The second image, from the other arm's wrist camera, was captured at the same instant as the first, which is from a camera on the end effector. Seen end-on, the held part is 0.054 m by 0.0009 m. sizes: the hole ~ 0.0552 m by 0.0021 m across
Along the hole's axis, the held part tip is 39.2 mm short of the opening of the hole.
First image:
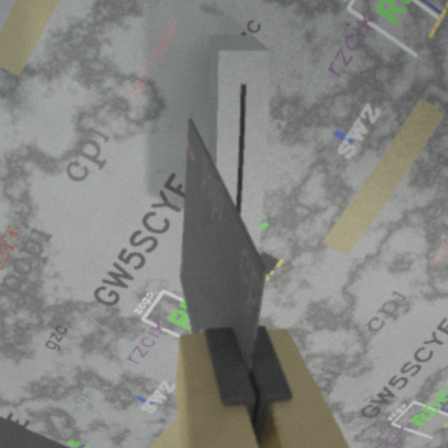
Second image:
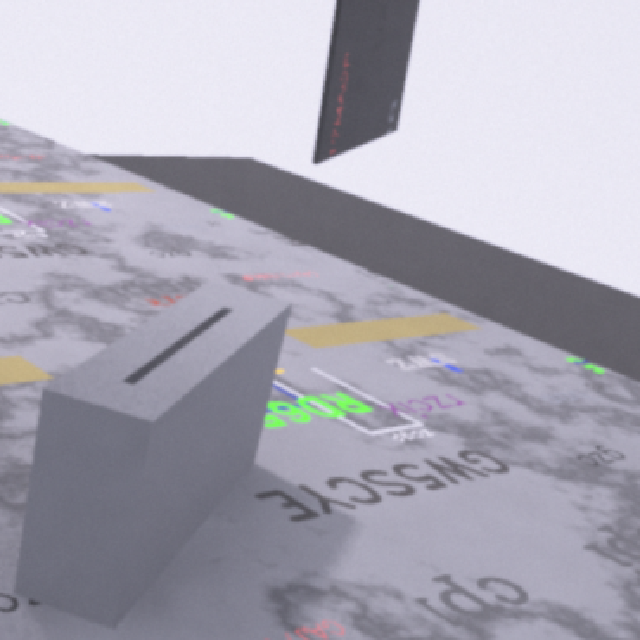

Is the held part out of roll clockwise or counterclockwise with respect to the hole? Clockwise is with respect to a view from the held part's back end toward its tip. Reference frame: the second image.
clockwise
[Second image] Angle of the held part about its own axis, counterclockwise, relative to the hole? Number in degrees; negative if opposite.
-2
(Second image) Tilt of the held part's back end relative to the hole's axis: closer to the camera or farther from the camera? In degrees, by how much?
1° farther
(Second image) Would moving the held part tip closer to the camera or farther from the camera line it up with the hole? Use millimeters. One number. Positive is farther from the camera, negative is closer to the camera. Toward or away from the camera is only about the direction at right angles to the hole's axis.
4.7
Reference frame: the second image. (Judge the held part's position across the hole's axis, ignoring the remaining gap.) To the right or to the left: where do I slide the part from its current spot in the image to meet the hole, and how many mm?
To the left, 21.9 mm
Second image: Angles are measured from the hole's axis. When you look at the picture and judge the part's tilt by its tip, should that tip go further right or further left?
The tip should go further left.
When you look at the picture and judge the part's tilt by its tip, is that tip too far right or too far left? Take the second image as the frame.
The tip is too far right.
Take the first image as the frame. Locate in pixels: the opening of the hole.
(241, 157)
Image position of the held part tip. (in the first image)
(185, 202)
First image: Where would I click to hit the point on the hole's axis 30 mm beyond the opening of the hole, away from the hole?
(253, 188)
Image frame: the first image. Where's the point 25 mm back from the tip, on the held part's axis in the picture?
(197, 240)
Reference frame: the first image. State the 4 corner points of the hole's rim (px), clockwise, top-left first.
(240, 84), (246, 84), (240, 223), (234, 223)
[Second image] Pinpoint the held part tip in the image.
(359, 146)
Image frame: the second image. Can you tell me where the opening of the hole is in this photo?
(183, 341)
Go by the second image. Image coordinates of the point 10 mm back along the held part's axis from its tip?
(370, 79)
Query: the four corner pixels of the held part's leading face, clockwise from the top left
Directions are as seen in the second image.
(314, 163), (390, 131), (395, 132), (320, 164)
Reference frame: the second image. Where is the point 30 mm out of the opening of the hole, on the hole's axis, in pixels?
(216, 173)
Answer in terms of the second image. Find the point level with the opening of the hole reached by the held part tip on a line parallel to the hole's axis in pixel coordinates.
(302, 374)
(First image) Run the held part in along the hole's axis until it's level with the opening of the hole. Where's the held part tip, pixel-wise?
(181, 158)
